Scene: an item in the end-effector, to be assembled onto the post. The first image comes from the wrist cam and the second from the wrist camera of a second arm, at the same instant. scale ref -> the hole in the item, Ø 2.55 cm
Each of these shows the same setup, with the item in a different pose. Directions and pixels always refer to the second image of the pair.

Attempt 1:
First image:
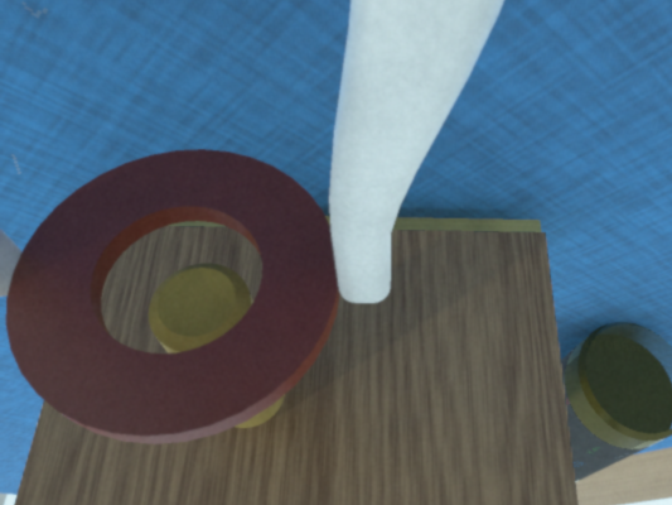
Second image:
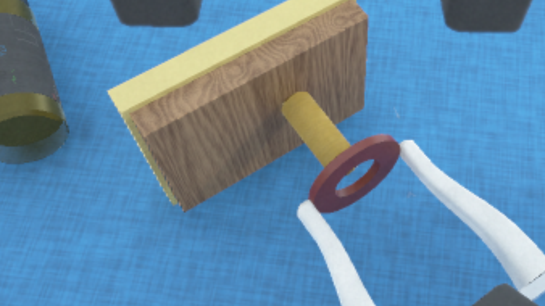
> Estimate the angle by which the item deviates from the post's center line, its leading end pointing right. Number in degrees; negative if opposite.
0.0
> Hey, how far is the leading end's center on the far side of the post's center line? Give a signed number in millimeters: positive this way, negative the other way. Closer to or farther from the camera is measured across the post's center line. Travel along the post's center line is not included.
1.8
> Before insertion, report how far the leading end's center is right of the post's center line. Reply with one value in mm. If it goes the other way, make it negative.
1.1
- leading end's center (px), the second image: (352, 171)
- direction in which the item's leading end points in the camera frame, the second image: [-0.58, -0.73, 0.38]

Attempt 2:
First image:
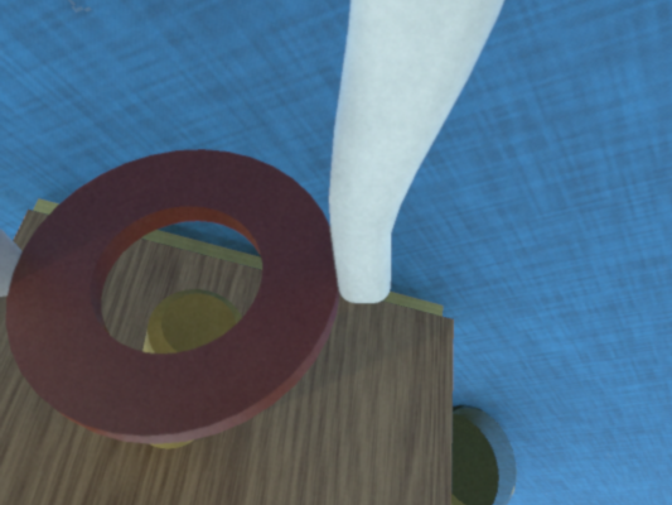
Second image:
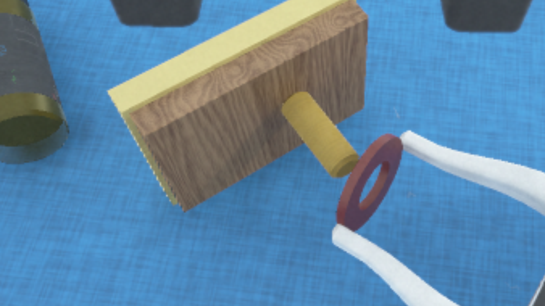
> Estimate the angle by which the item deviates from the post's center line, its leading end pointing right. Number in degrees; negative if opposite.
-21.5
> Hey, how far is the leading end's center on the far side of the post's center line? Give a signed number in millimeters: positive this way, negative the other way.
1.8
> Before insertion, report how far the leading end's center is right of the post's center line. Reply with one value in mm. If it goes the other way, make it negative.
3.4
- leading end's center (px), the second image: (366, 181)
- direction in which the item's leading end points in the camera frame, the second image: [-0.83, -0.45, 0.33]

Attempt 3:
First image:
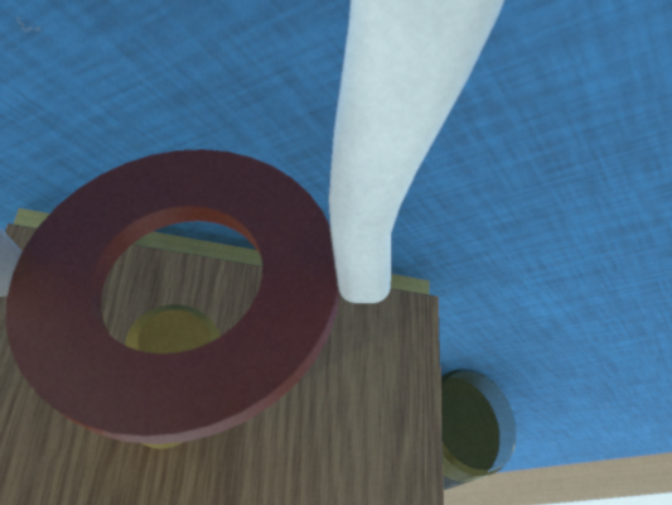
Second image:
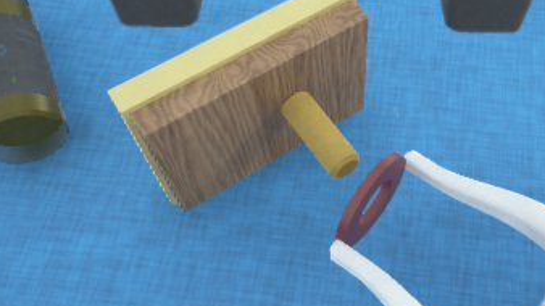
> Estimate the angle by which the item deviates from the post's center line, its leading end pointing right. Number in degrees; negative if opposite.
-17.8
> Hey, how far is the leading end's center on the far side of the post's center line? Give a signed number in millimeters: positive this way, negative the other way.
2.2
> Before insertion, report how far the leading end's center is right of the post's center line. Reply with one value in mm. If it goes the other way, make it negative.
-0.9
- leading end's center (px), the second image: (367, 197)
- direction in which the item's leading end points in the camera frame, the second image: [-0.81, -0.52, 0.28]

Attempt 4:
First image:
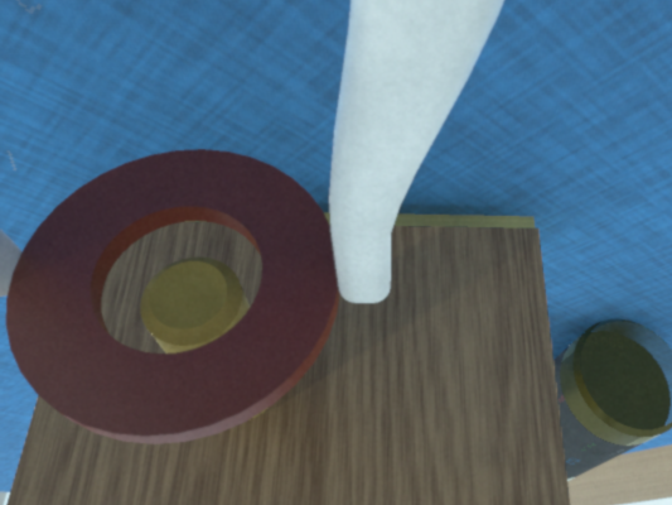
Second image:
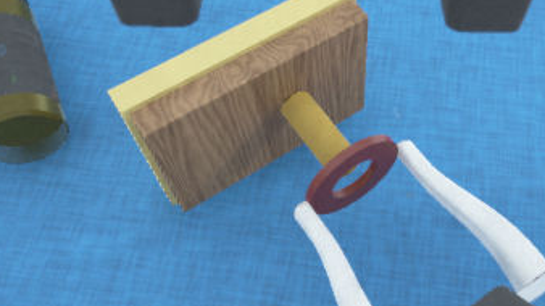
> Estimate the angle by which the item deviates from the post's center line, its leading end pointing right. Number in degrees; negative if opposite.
0.0
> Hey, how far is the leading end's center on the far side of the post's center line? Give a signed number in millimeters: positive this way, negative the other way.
0.0
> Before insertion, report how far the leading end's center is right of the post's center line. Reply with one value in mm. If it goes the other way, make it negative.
0.0
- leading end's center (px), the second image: (349, 172)
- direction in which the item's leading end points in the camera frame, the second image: [-0.58, -0.73, 0.38]

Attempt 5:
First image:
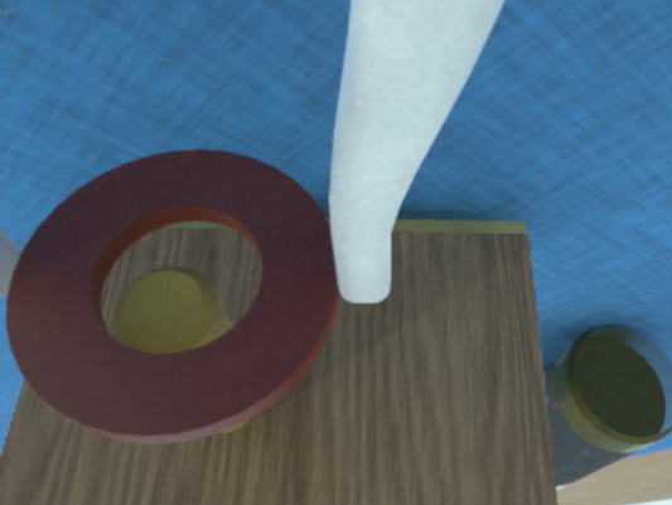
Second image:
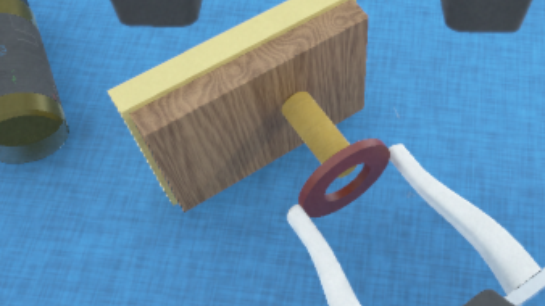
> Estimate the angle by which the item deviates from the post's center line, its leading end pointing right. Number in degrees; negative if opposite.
0.0
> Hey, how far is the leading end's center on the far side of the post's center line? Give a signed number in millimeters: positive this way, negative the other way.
1.8
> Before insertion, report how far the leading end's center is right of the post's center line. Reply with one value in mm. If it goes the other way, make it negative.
-3.8
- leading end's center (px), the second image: (342, 175)
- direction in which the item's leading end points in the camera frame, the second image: [-0.58, -0.72, 0.38]
